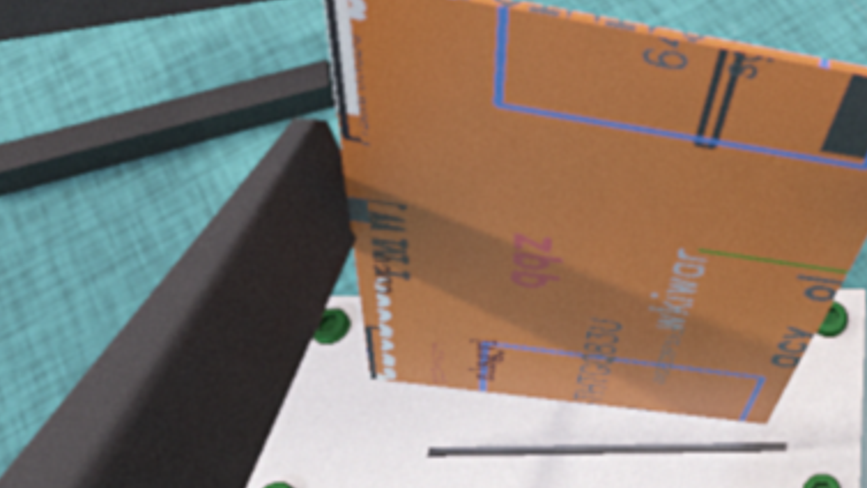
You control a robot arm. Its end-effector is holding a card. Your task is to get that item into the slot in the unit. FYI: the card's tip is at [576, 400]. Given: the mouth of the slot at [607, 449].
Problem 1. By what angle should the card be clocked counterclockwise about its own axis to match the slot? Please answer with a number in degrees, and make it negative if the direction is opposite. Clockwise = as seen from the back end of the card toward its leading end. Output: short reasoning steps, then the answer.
Across its leading end, its midline runs from [381, 378] to [757, 421]
Matched to the slot, that would run from [380, 380] to [757, 419]
So it's rolled about 1° clockwise
=> +1

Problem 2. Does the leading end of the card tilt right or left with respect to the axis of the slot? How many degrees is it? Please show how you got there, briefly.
Leading end at [576, 400]
50 mm back along its center line: [611, 228]
If it were straight, that would be at [463, 222]
The difference has a component of 140.7 px right
At about 9.21 px/mm, that's 140.7 / 9.21 = 15.3 mm
Its back end leans asin(15.3 / 50) = 18° that way, so its leading end points left
=> 18° left

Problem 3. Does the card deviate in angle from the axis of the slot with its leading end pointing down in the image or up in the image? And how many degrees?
1° down

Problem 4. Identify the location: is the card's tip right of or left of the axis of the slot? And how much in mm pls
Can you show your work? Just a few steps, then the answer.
Leading end at [576, 400], slot at [607, 449]
Gap along the axis ≈ 19.4 mm
Pushed straight in, it lands at [607, 449]
Its miss has a component of 0.4 px left
Scale that way ≈ 6.55 px/mm
Offset = 0.4 / 6.55 = 0.1 mm
=> 0.1 mm left
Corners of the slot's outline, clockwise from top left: [432, 446], [783, 441], [782, 452], [430, 457]
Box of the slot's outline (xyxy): [430, 441, 783, 457]
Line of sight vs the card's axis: 22°
